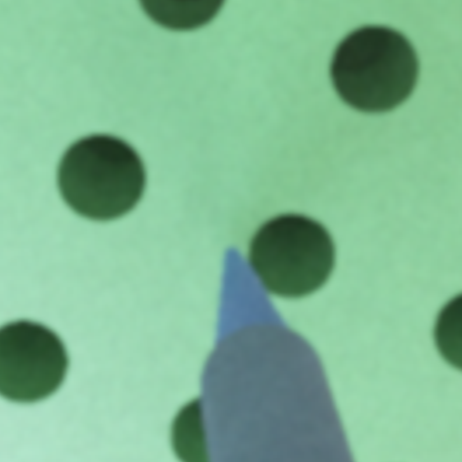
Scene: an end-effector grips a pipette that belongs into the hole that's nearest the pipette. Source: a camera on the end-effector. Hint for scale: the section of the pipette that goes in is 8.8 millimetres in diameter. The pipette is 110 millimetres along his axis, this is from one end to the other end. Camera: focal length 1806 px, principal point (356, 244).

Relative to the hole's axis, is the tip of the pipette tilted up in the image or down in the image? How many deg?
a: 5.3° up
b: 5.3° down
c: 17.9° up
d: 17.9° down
a
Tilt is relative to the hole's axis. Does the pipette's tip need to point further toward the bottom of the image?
Yes
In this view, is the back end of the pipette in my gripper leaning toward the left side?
No
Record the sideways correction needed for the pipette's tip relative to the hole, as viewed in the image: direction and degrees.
Right, 3.9°
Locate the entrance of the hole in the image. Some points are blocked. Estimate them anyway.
(292, 256)
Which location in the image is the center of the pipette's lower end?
(232, 254)
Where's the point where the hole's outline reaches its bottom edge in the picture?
(292, 299)
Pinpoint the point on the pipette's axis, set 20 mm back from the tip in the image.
(248, 324)
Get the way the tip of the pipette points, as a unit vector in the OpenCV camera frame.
[-0.14, -0.32, 0.94]
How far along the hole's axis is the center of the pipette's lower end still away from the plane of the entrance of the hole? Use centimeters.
Unclear from nearly end-on: probably 0.00 to 1.80 cm. A side view would help.
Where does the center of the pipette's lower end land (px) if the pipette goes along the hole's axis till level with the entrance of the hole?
(231, 249)
